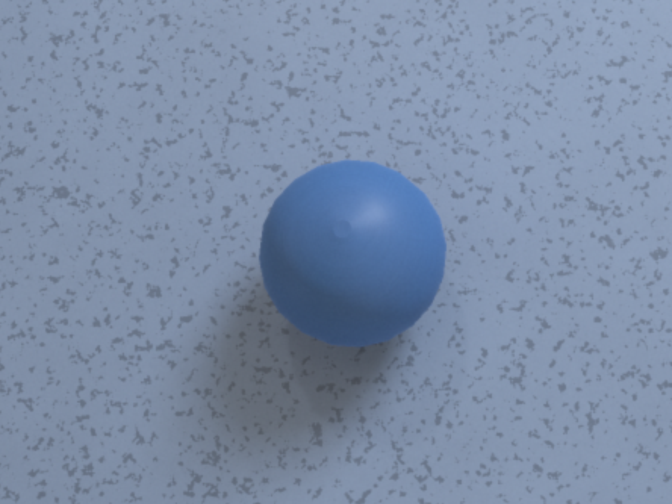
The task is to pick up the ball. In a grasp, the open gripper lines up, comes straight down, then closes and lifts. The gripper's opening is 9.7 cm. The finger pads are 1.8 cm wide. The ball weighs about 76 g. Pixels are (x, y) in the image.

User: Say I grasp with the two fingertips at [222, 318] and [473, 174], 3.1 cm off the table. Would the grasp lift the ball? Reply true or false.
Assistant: true
